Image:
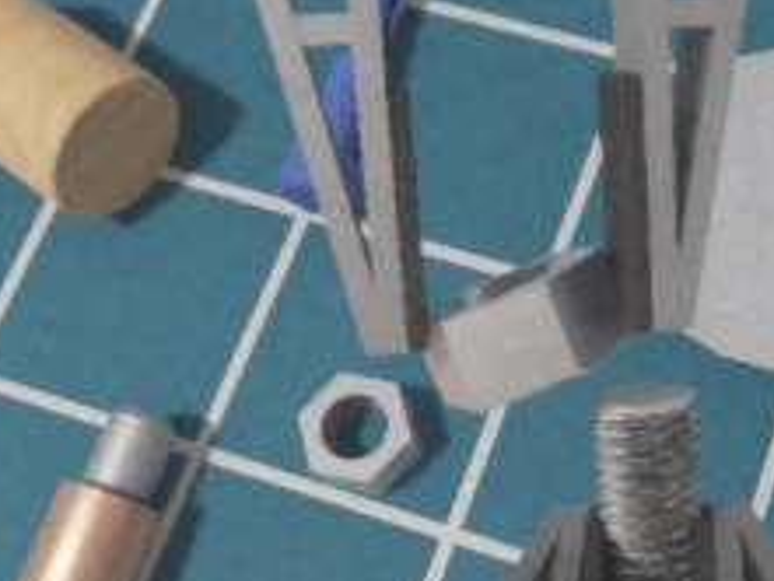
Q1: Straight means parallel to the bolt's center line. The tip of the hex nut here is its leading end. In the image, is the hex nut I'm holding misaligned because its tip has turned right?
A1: Yes
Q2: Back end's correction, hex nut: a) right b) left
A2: a
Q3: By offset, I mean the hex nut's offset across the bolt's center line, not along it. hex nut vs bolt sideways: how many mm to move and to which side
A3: 9.2 mm, right
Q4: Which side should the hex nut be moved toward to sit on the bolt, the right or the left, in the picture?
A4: right
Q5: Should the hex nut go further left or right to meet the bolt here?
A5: right
